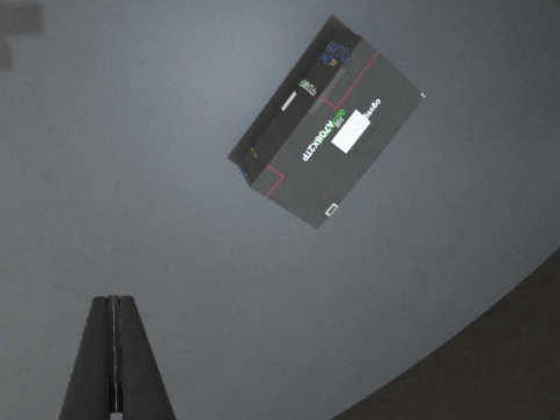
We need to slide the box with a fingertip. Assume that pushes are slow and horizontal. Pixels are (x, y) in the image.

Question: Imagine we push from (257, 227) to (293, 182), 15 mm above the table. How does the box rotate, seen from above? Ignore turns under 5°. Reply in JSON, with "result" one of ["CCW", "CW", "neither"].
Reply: {"result": "neither"}
